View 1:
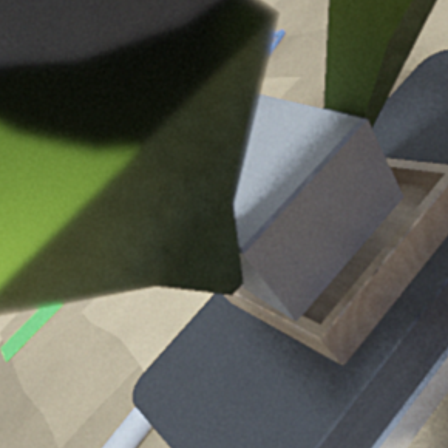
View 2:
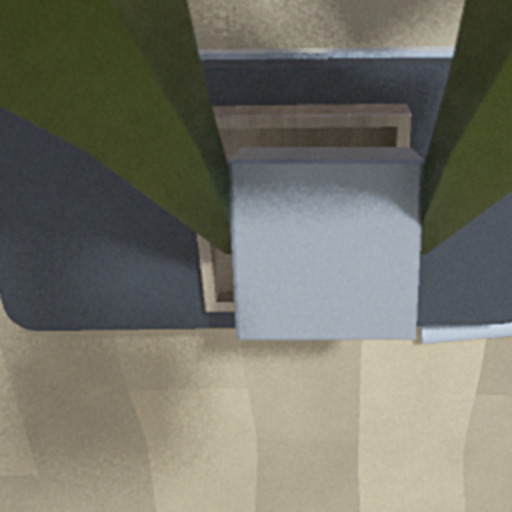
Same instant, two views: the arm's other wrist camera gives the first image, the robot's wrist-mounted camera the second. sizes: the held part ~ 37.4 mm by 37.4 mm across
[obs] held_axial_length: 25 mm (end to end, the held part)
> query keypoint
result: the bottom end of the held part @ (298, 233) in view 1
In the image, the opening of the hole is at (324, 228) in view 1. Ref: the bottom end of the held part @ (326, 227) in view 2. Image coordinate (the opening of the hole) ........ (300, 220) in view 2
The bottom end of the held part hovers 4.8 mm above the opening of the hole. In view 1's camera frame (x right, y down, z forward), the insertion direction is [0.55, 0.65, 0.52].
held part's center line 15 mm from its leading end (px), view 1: (270, 191)
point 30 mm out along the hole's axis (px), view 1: (254, 137)
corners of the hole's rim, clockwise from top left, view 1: (327, 158), (445, 173), (320, 324), (222, 275)
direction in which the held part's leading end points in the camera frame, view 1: [0.44, 0.60, 0.66]
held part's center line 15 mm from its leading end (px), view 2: (326, 242)
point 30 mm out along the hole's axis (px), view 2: (296, 278)
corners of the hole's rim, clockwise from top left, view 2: (197, 129), (397, 126), (390, 300), (215, 302)
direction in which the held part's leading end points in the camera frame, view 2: [0.00, -0.31, 0.95]
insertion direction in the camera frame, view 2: [-0.01, -0.48, 0.88]
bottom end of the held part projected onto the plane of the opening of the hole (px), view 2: (325, 219)
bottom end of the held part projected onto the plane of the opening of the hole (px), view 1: (309, 247)
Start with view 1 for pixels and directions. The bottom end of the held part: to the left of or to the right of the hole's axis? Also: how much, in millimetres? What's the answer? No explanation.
left, 6 mm
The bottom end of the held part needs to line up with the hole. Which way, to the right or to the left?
right
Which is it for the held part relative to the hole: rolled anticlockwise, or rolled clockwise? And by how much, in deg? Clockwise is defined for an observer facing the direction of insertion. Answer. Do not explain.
clockwise, 1°
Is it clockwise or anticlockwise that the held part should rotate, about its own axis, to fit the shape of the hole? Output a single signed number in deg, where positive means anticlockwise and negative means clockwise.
1
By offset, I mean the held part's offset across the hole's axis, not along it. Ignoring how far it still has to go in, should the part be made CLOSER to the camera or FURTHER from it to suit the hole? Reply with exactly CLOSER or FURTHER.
FURTHER
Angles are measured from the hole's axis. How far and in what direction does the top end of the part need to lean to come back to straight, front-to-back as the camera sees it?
10° away from the camera
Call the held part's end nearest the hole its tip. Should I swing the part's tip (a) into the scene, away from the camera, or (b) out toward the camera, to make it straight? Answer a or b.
b
